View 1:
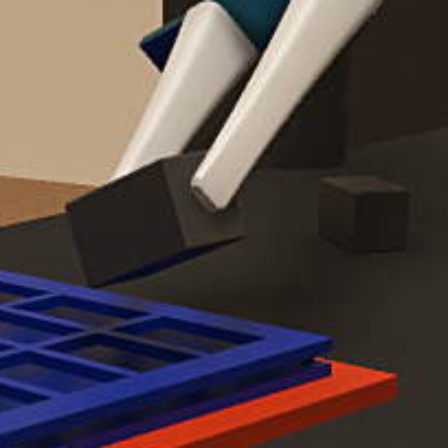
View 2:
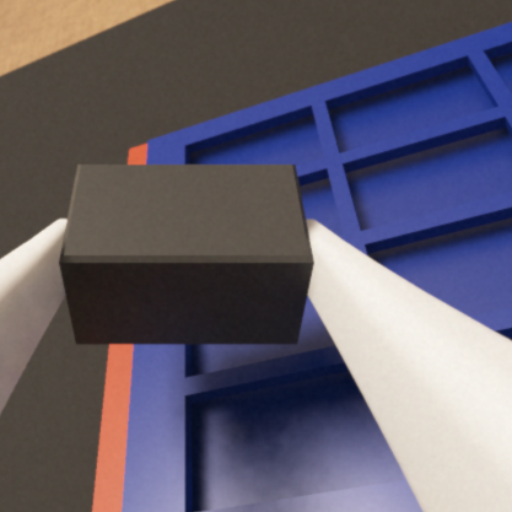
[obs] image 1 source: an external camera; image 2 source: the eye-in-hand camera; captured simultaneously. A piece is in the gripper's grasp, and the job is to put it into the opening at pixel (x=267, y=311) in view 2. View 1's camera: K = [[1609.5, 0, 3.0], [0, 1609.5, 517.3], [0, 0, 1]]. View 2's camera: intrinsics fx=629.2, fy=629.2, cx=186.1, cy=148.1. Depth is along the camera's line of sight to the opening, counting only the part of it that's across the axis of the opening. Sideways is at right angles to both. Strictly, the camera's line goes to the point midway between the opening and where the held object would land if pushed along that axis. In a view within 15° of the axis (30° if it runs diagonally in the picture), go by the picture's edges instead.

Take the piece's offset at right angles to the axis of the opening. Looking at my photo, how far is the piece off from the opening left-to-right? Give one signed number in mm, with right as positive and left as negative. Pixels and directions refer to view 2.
-14.1 mm

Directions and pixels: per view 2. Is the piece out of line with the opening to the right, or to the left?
left

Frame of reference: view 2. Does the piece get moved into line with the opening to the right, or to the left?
right

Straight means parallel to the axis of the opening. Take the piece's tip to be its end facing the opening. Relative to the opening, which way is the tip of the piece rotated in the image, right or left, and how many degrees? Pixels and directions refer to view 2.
Left, 21 degrees

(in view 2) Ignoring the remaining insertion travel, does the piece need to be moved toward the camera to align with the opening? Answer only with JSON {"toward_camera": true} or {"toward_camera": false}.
{"toward_camera": false}

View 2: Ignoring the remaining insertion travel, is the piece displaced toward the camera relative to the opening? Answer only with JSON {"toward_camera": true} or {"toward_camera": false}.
{"toward_camera": true}
